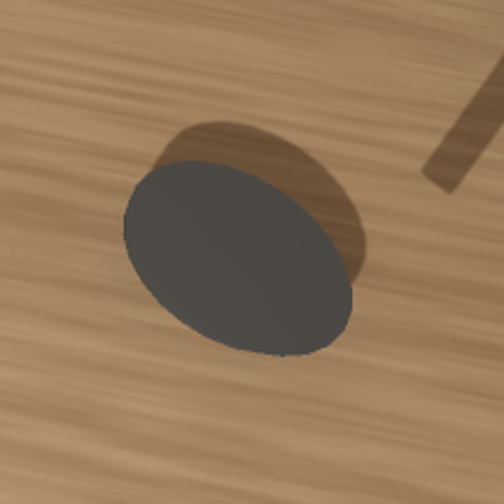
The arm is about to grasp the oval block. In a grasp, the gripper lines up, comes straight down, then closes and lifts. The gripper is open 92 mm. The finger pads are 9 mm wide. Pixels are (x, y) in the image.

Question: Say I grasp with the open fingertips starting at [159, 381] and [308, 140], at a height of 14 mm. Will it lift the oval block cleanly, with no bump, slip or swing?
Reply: Yes.
